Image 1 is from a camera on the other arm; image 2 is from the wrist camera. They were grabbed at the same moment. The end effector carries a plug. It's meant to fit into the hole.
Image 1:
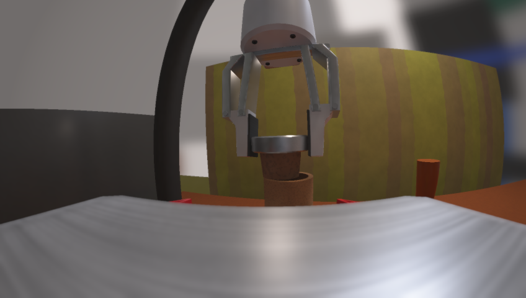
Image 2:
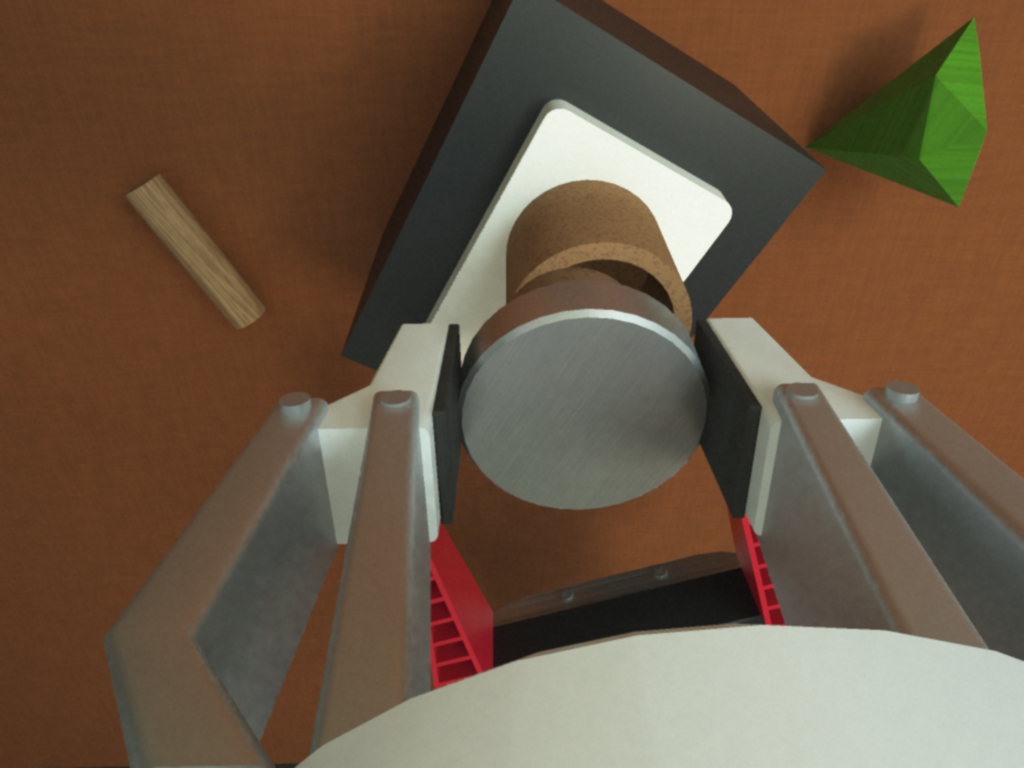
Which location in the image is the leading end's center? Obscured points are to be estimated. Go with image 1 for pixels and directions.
[281, 175]

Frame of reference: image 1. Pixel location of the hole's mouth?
[288, 176]

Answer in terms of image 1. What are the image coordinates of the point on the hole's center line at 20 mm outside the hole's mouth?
[287, 152]

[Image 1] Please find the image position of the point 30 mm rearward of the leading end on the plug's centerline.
[280, 139]

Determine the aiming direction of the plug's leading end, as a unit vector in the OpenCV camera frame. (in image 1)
[0.04, 1.00, 0.06]

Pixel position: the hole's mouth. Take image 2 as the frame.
[598, 328]

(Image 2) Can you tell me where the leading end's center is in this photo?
[570, 328]

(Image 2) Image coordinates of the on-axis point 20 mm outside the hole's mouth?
[609, 380]

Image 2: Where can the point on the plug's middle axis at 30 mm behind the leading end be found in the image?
[582, 411]

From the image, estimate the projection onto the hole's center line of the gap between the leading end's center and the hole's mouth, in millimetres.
0.2 mm

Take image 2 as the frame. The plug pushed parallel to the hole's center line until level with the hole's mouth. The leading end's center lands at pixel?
[570, 328]

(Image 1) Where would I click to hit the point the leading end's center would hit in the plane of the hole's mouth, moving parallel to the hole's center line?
[281, 176]

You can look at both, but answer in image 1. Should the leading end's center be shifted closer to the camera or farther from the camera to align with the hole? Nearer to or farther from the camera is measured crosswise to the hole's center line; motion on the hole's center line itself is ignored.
closer

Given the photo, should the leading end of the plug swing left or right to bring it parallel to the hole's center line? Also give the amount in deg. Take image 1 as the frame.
0 degrees

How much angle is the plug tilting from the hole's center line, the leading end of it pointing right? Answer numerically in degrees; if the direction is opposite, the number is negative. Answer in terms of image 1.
0

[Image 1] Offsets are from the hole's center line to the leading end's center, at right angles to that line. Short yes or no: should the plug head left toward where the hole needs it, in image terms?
No

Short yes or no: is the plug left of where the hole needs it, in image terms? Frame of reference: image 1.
Yes
